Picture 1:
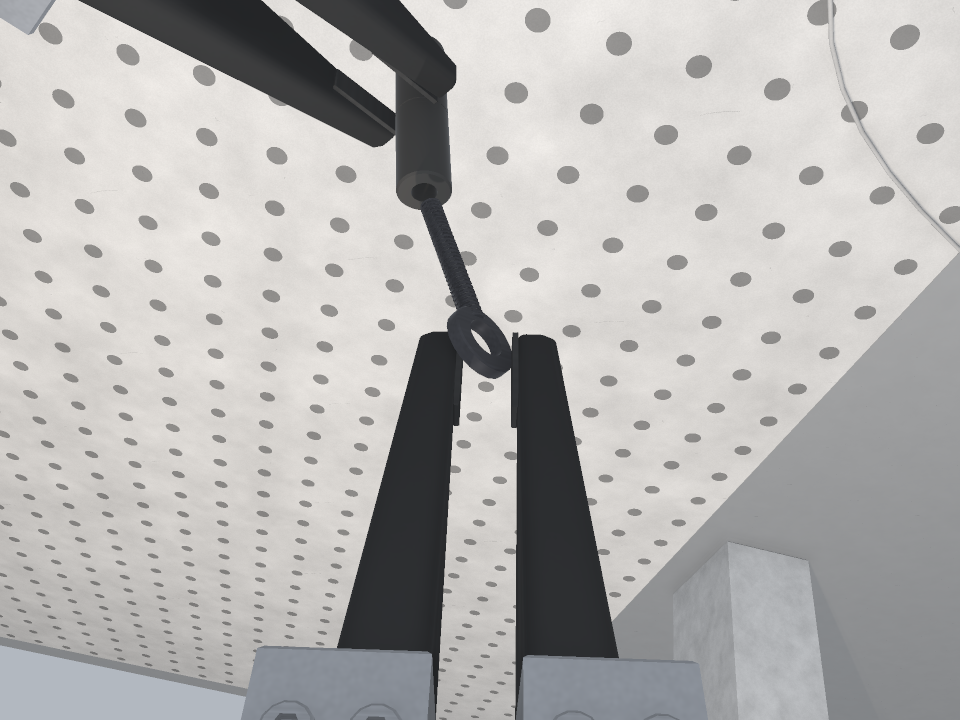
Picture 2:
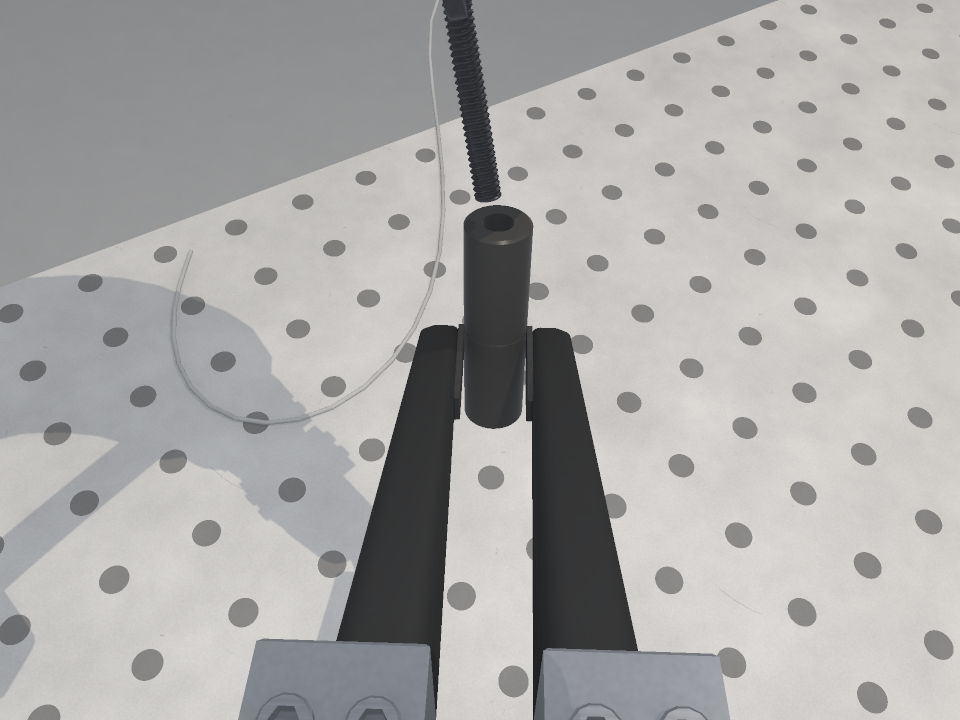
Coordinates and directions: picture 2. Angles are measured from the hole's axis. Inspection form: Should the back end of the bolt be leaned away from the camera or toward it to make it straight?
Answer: The back end should be leaned 10° toward the camera.

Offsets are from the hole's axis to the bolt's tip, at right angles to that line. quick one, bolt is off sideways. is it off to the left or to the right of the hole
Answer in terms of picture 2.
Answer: to the left

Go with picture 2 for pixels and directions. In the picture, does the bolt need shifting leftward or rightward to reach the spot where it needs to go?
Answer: It needs shifting rightward.

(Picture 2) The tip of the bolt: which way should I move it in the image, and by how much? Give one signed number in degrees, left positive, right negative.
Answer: 10°

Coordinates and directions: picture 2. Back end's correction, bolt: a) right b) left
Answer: a
